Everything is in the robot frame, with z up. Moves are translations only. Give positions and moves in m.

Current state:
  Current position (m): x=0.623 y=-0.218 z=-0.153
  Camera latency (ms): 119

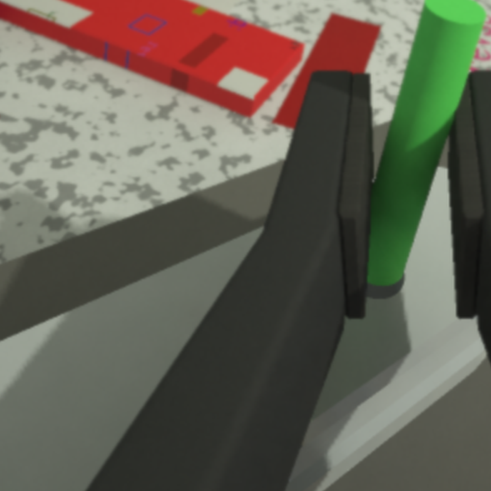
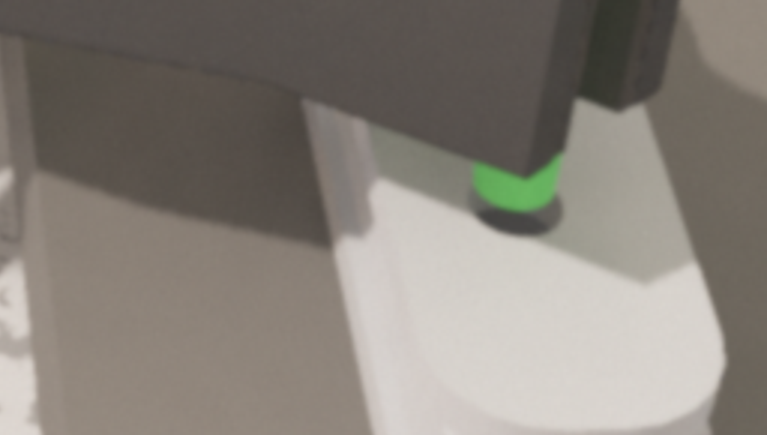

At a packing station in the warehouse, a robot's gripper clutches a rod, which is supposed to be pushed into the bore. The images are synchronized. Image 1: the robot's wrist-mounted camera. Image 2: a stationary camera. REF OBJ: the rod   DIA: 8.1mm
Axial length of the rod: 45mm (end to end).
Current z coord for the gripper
-0.153 m
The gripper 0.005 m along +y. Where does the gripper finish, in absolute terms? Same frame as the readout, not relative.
x=0.623 y=-0.213 z=-0.153
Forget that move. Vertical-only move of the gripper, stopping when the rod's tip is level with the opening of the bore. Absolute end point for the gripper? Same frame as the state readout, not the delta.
x=0.623 y=-0.218 z=-0.156
